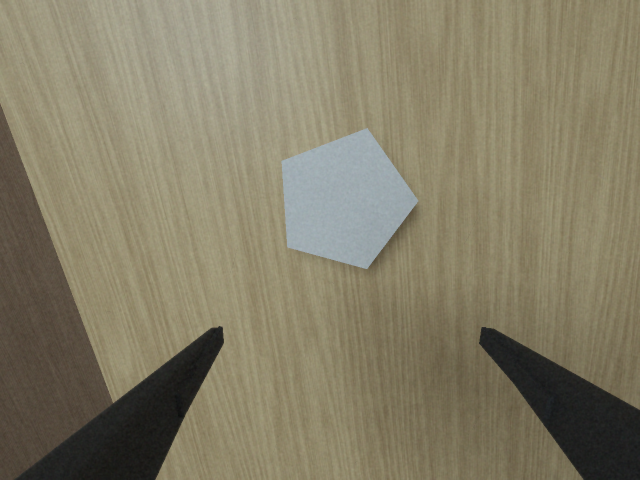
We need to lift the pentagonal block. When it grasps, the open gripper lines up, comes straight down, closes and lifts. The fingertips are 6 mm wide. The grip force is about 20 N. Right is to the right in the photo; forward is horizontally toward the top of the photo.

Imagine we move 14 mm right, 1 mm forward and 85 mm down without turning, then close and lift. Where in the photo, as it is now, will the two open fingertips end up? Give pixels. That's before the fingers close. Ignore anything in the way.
[290, 255] and [431, 255]

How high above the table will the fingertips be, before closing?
11 mm

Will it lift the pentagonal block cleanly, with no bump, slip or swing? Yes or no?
No

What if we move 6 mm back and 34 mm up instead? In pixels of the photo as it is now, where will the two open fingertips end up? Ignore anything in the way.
[178, 441] and [553, 442]

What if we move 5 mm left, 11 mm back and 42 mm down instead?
[241, 306] and [420, 306]

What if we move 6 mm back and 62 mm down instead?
[260, 279] and [419, 280]

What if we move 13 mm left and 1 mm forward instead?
[184, 331] and [440, 331]
